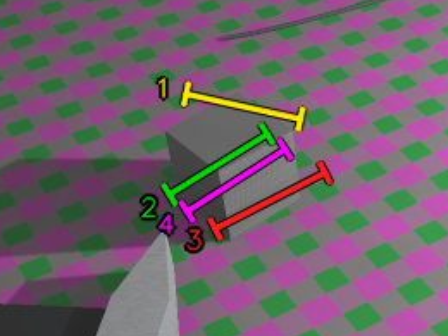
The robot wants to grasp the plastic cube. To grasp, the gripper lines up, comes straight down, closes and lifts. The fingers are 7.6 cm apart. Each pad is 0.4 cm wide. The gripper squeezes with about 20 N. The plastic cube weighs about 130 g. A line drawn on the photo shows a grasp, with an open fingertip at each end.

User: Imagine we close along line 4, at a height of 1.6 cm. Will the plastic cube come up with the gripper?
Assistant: Yes.
